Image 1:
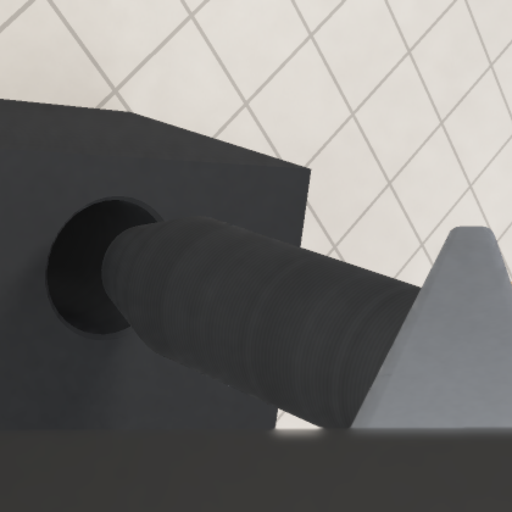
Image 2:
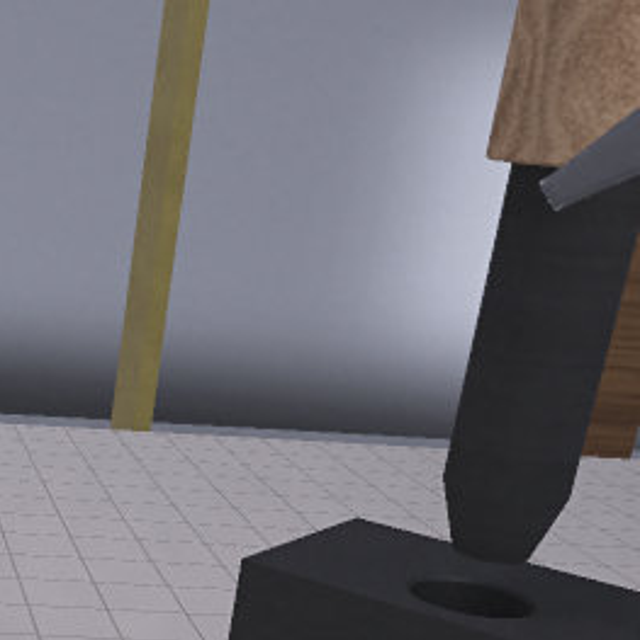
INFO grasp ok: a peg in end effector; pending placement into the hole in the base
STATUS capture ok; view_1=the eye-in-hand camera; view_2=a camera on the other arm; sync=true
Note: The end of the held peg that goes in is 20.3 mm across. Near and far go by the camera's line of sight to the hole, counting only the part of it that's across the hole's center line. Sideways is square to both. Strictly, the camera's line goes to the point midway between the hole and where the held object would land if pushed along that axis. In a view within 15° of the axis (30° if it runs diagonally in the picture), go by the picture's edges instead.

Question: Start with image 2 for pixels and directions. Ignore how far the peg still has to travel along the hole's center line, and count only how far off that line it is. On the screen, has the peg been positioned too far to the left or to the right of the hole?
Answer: It has been positioned too far to the right.
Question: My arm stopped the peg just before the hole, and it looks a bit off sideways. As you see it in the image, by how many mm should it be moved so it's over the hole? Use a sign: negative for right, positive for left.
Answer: +1.4 mm
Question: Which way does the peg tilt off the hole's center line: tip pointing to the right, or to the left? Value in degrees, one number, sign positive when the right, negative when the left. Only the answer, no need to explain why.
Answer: 0
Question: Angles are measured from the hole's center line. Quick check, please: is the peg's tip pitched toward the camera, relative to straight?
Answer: No
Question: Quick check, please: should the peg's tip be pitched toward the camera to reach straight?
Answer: Yes
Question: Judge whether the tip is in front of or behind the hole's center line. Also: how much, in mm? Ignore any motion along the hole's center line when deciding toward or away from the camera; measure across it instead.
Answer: In front, 3.4 mm
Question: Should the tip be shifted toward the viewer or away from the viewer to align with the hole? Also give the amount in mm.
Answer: Away, 3.4 mm
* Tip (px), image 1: (140, 268)
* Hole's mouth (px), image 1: (113, 269)
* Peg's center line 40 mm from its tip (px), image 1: (330, 343)
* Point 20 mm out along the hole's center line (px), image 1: (196, 306)
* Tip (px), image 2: (489, 552)
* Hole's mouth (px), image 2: (470, 596)
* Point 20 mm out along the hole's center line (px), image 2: (495, 490)
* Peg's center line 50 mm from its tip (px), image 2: (558, 265)
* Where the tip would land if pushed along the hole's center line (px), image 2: (477, 603)
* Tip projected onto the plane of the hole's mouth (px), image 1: (100, 251)
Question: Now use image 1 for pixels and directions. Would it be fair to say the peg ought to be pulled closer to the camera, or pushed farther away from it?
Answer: pushed
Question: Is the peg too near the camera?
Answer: Yes
